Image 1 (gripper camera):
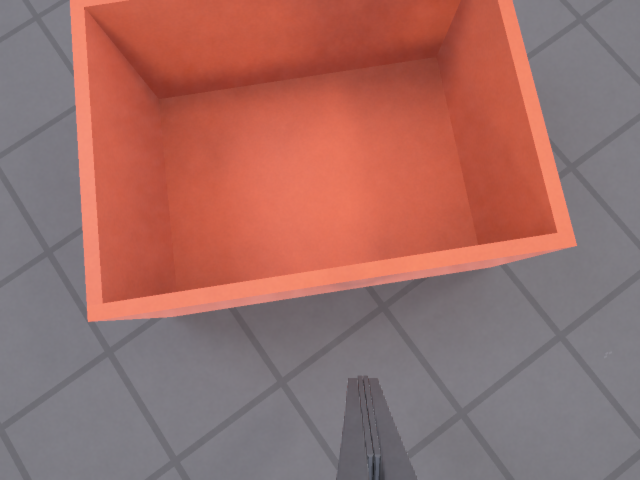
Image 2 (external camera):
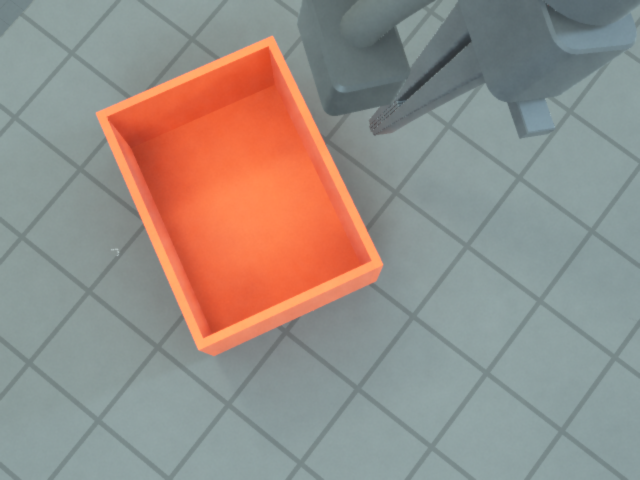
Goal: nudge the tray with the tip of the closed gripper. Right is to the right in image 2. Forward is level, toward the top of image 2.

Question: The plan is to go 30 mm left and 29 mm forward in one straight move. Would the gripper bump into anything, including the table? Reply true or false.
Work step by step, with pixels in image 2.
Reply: Path of the gripper's tip: (379, 127) to (319, 72)
Height above the table: 35 mm to 35 mm
Nothing is in the way.
Answer: false
